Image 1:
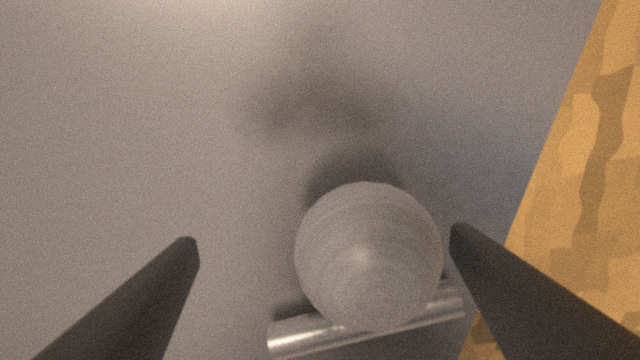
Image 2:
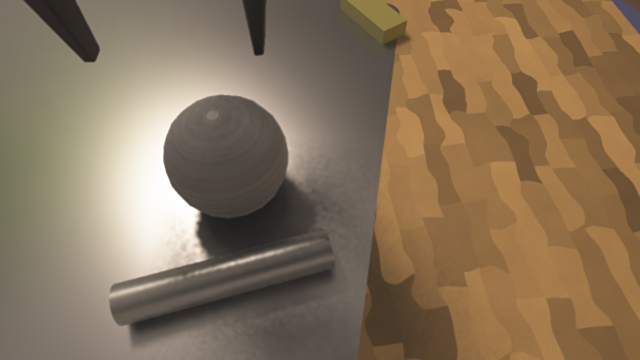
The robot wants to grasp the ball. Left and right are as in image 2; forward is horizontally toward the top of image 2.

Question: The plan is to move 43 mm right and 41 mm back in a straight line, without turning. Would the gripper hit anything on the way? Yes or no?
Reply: No
